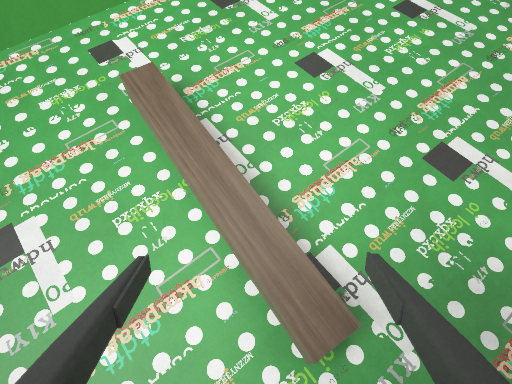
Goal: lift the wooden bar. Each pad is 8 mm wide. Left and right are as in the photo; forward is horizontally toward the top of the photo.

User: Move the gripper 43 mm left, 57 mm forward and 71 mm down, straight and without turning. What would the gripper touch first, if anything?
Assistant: The wooden bar
